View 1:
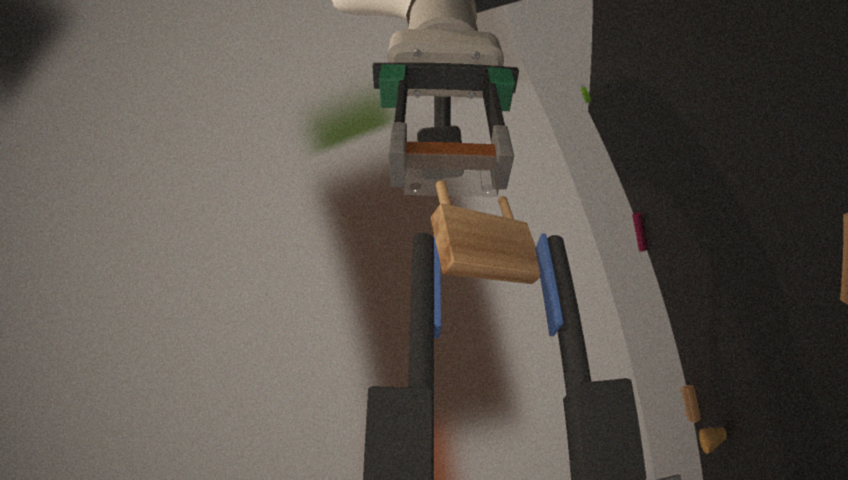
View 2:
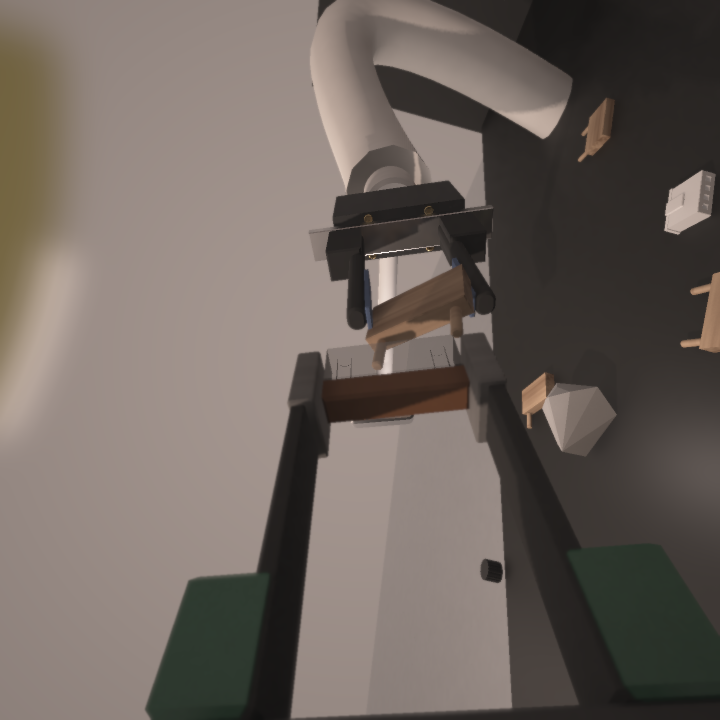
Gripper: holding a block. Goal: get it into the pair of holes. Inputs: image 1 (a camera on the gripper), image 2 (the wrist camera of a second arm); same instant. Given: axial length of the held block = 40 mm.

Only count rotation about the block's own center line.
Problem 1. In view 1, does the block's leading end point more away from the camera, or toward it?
Away
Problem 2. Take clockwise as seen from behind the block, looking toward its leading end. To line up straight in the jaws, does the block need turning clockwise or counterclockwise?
Counterclockwise
